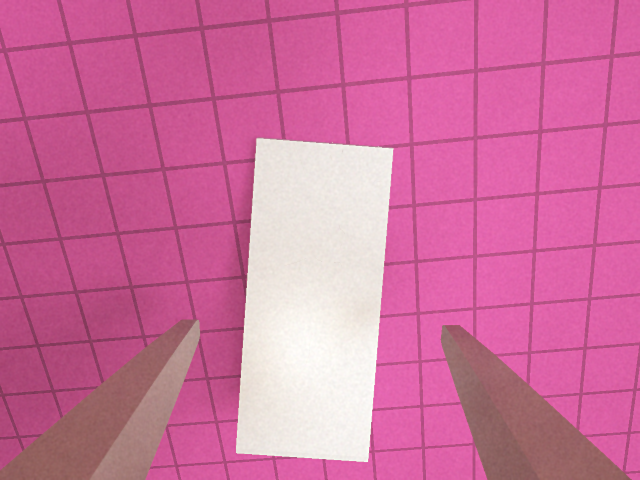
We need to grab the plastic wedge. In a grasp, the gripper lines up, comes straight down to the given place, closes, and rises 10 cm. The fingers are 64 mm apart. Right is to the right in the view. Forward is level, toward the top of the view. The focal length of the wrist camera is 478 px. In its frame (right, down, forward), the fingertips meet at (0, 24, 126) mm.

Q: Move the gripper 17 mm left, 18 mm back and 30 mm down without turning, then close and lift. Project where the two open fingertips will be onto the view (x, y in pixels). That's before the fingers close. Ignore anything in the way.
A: (174, 330) and (365, 334)

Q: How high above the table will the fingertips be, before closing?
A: 15 mm

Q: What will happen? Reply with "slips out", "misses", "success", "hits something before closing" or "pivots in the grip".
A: hits something before closing
